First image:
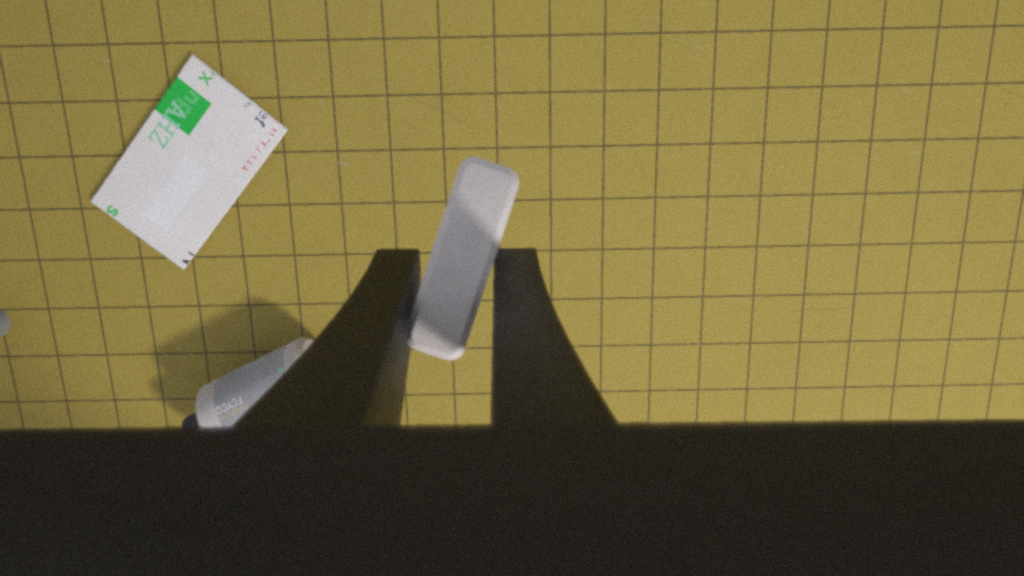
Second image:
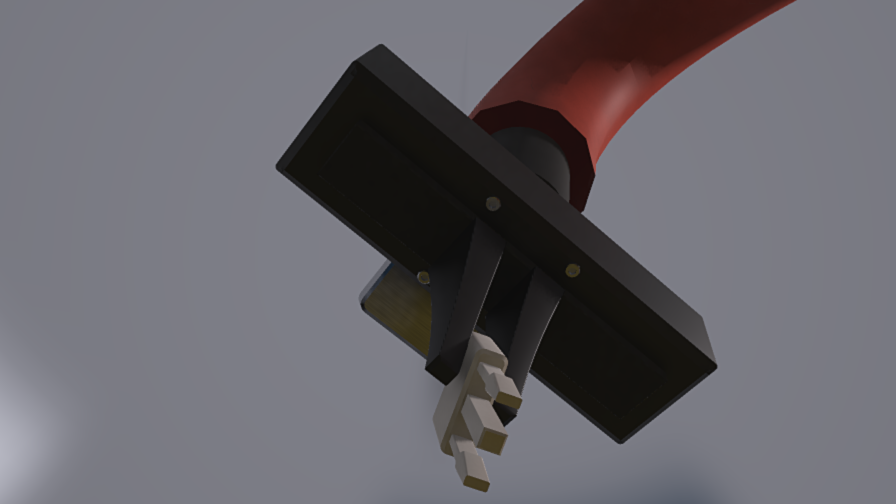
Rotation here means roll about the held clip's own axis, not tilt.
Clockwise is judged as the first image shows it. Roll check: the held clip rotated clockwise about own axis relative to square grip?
yes

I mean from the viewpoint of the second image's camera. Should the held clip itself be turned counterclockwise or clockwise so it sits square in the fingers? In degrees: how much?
19° clockwise

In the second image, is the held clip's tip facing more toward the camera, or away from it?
toward

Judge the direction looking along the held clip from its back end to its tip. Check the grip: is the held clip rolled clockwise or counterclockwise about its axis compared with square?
clockwise
